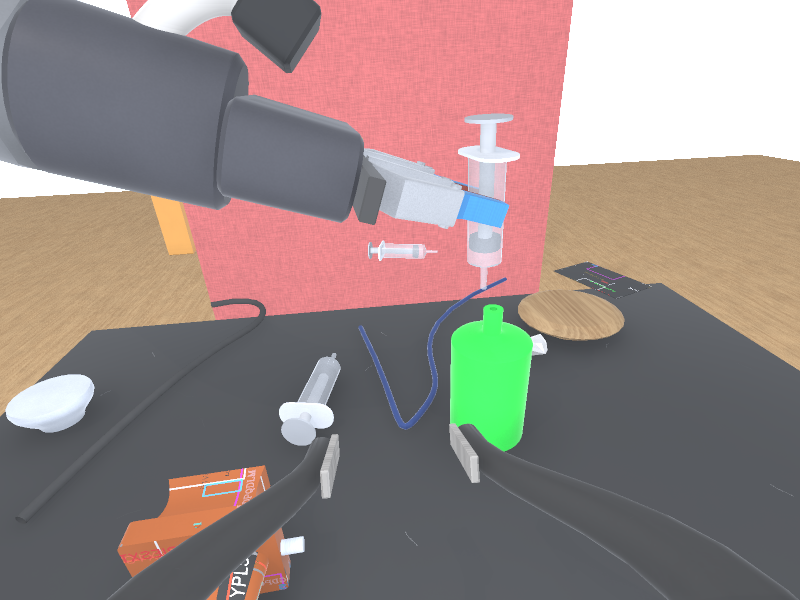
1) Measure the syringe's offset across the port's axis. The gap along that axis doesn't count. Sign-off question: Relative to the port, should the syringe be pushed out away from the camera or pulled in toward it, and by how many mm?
In toward the camera, 3.4 mm
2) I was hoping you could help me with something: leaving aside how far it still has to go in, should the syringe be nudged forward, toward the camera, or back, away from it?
forward
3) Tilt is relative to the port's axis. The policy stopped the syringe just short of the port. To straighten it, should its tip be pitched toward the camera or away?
Its tip should be pitched toward the camera.
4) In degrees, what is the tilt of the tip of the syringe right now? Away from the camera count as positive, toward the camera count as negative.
+2.8°
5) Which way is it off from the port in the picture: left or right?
Left
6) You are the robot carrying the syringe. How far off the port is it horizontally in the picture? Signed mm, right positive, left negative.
-6.1 mm
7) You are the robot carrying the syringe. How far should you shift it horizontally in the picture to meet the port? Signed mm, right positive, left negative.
+6.1 mm
